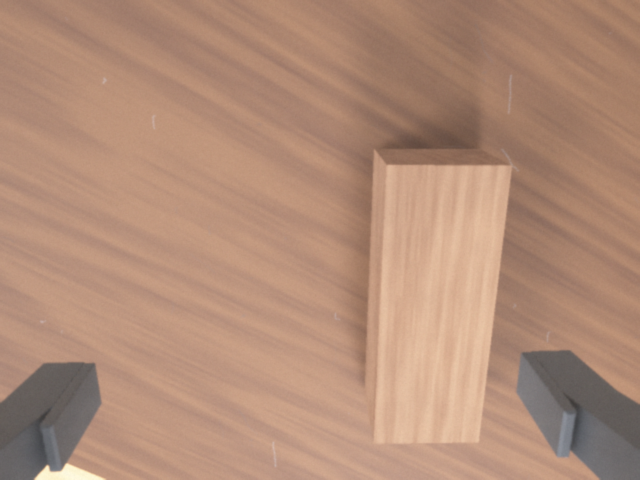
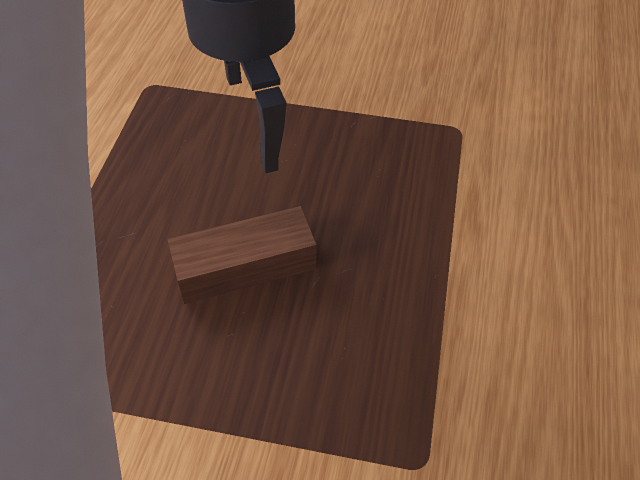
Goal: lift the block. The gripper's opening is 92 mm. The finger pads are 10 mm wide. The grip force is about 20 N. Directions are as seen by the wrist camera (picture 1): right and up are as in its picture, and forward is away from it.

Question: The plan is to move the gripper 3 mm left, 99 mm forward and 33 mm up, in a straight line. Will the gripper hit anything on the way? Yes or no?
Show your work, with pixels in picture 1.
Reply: Path of the gripper's tip: [310, 377] to [307, 233]
Height above the table: 121 mm to 17 mm
After 86 mm, a finger hits the block at [433, 233].
Answer: Yes

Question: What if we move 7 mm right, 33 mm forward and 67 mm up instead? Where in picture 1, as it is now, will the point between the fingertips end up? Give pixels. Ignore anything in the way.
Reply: [338, 110]

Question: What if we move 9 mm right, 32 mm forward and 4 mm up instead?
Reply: [344, 333]

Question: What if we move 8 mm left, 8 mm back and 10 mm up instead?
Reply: [271, 336]

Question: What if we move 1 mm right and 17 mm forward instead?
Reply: [314, 360]

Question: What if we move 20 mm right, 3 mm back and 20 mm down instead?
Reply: [404, 472]

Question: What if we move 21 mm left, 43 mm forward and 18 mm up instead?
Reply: [243, 282]

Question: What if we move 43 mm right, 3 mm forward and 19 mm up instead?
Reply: [502, 289]
